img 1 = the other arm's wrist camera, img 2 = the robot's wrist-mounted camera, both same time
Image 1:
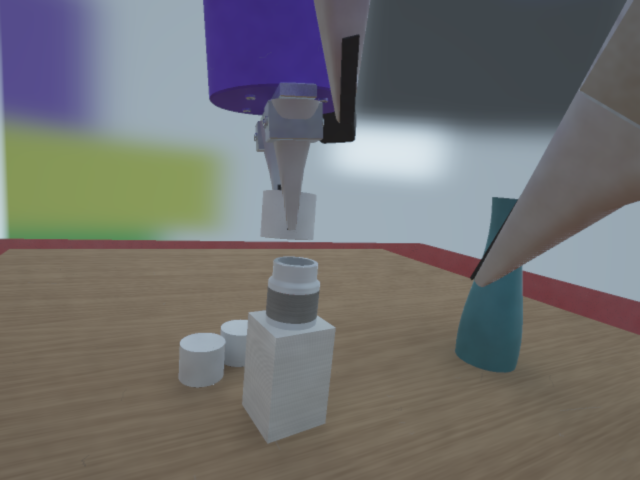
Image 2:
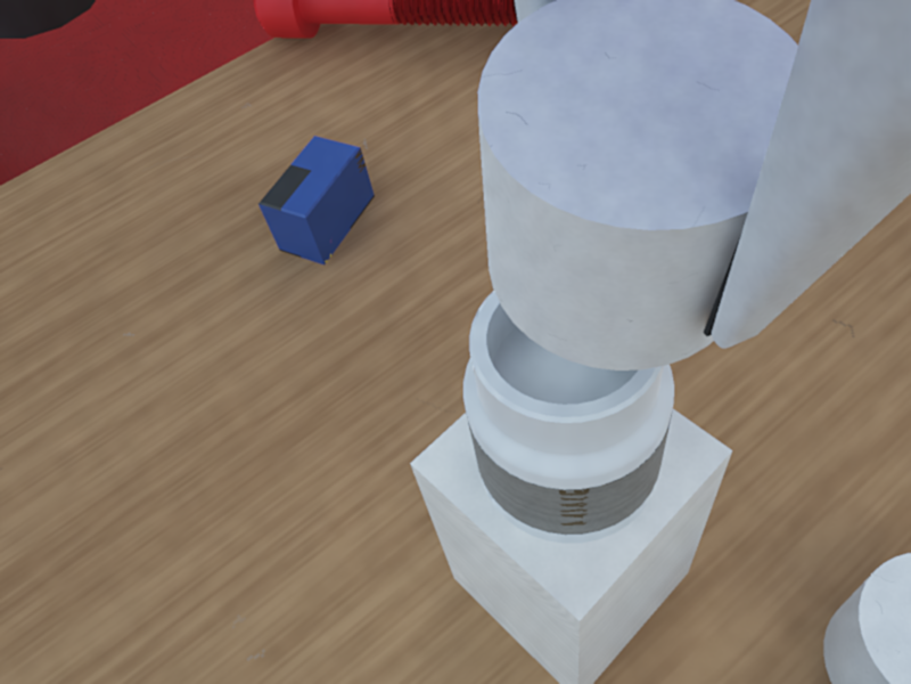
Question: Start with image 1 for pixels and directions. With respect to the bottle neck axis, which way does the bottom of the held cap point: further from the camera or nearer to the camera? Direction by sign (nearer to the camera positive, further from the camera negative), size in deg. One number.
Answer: 7
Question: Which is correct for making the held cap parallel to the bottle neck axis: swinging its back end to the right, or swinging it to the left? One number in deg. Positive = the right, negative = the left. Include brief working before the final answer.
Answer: Bottom at (287, 238)
10 mm back along its center line: (288, 221)
If it were straight, that would be at (288, 221)
The difference has a component of 0.3 px to the left
At about 1.72 px/mm, that's 0.3 / 1.72 = 0.2 mm
Its back end leans asin(0.2 / 10) = 1° that way, so its bottom points to the right
Final answer: 1
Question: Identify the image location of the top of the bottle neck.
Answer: (296, 261)
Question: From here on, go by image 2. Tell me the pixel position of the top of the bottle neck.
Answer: (566, 335)
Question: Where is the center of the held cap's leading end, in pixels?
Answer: (616, 257)
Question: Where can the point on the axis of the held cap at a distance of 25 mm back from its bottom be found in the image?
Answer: (644, 103)
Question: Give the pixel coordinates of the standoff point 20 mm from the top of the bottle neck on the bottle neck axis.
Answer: (564, 234)
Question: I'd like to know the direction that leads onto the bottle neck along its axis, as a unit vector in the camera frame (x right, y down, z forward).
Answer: [0.12, 0.57, 0.81]
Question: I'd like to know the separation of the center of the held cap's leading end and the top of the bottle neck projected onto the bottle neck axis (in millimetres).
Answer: 13.4 mm
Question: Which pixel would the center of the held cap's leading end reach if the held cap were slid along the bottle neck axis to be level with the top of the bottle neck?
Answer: (612, 322)
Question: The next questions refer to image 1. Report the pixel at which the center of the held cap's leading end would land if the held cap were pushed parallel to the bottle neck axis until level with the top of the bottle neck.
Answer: (285, 260)
